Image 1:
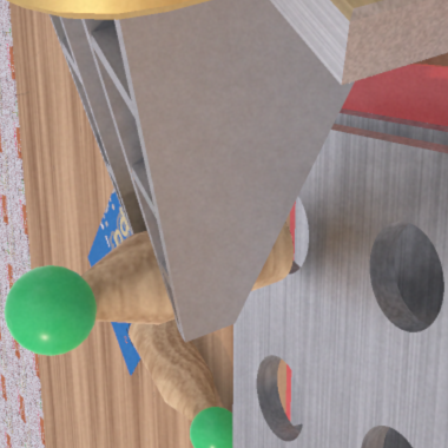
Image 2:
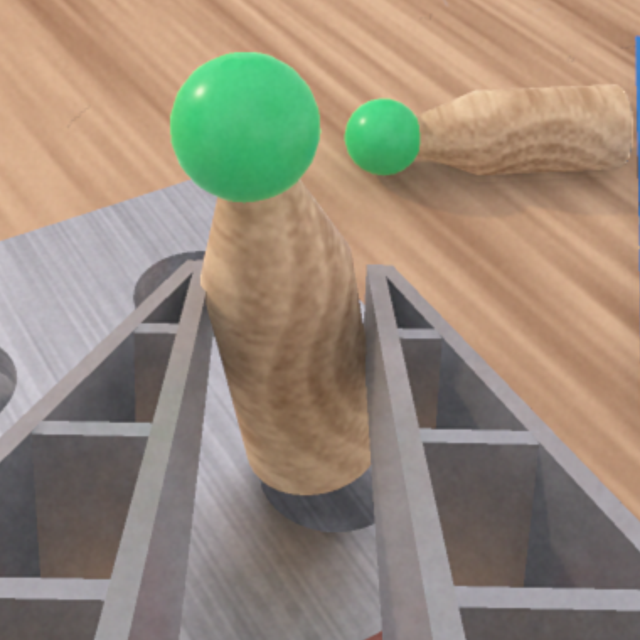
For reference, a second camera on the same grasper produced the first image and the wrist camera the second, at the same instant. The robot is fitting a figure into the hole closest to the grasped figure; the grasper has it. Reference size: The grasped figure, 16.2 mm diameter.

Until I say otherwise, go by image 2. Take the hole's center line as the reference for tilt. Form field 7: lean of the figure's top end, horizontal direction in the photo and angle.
Left, 10°
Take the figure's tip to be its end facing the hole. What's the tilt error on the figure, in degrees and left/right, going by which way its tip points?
10° right
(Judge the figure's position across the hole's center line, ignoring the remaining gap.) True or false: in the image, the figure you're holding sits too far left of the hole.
True
